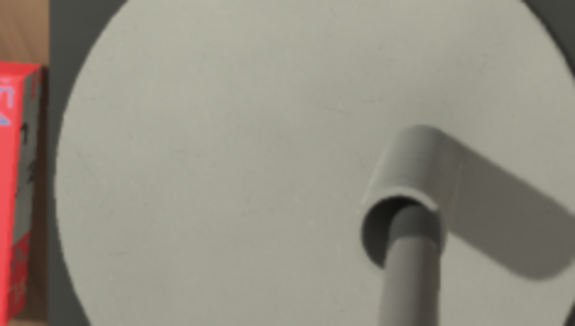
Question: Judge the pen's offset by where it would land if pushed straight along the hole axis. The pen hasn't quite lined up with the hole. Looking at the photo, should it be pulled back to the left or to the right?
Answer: It should be pulled back to the left.
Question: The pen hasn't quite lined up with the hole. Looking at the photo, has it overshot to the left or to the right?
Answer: It has overshot to the right.
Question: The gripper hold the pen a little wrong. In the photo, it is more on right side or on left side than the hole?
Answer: Right side
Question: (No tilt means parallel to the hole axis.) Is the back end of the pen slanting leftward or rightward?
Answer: It slants rightward.
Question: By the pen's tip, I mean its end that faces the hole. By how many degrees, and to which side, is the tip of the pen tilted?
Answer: 6° to the left
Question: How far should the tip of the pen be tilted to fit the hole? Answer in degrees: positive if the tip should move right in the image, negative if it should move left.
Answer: +6°
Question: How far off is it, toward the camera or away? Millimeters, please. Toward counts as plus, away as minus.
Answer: +4 mm
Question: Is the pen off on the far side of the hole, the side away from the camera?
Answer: No
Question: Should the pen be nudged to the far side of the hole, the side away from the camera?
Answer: Yes
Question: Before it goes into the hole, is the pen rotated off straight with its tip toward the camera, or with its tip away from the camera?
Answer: It's rotated with its tip away from the camera.
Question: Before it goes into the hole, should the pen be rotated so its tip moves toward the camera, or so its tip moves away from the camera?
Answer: It should be rotated so its tip moves toward the camera.
